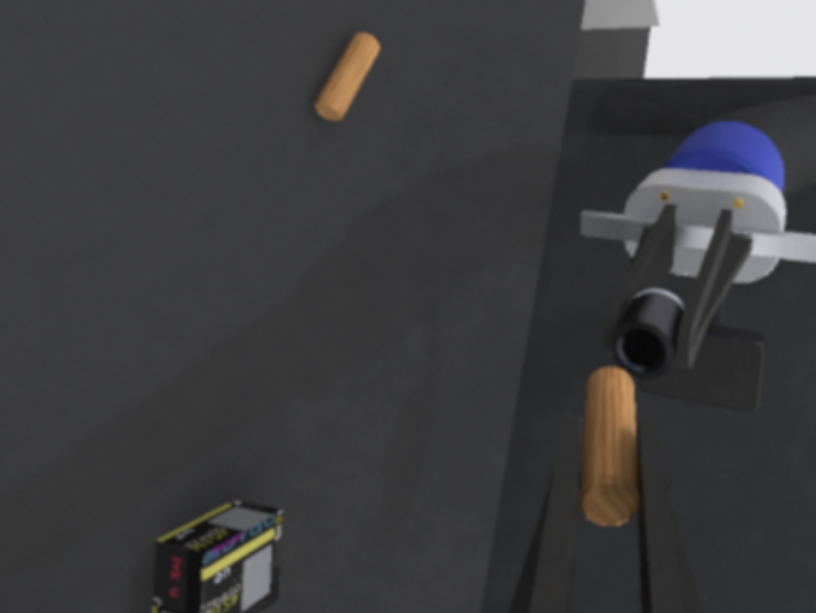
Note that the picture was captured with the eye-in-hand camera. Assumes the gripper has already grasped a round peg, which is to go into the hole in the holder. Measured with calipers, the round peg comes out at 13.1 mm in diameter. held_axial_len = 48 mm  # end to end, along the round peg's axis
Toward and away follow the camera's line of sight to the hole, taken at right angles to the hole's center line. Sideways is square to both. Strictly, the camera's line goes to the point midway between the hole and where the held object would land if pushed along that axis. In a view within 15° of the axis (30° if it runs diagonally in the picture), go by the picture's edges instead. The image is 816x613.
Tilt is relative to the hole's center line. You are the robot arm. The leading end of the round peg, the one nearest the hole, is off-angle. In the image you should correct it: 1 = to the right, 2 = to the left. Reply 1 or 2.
1

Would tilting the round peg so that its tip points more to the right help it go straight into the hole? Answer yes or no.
yes

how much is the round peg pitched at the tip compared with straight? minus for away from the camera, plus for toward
-10.2°

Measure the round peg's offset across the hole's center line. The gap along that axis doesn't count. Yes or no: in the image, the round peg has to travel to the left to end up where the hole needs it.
No
